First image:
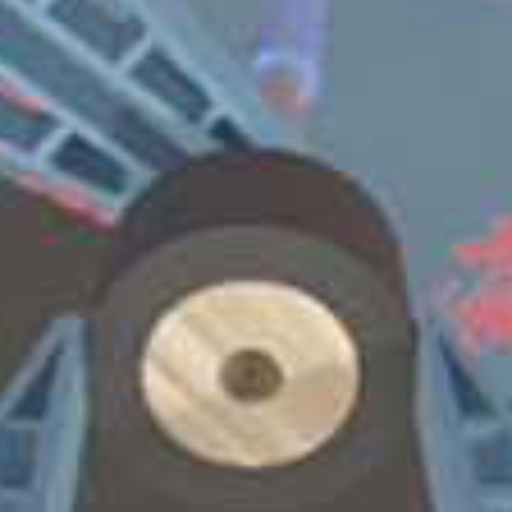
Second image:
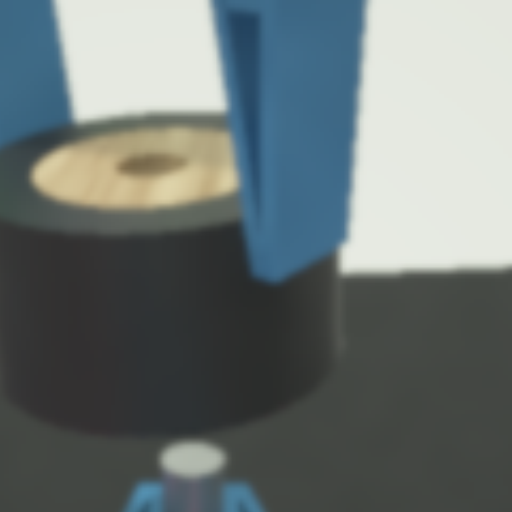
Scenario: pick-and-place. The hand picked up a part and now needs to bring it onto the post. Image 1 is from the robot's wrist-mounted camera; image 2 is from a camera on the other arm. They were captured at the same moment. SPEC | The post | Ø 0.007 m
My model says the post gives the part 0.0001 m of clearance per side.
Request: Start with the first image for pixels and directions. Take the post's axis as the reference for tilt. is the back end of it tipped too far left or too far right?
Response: right
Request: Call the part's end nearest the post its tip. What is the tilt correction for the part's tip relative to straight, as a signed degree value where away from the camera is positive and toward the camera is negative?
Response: -2°
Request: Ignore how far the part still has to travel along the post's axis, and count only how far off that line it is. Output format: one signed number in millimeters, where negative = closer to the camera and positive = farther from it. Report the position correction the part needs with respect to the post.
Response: 3.4
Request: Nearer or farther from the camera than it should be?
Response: nearer
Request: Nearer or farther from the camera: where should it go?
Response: farther
